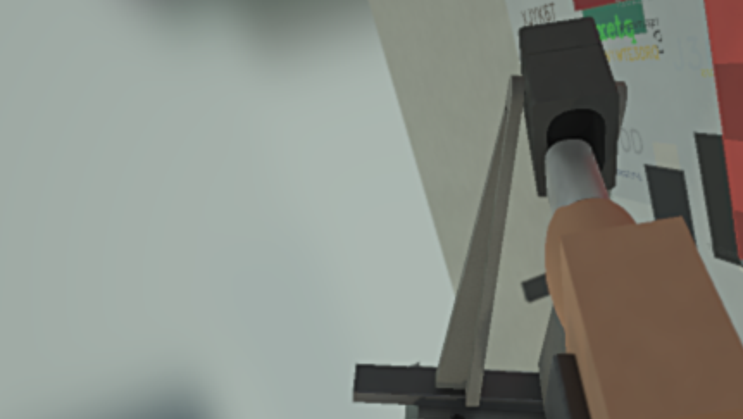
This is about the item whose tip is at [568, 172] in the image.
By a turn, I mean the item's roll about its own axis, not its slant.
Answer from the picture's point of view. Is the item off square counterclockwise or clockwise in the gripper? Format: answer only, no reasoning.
counterclockwise

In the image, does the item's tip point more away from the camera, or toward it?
away
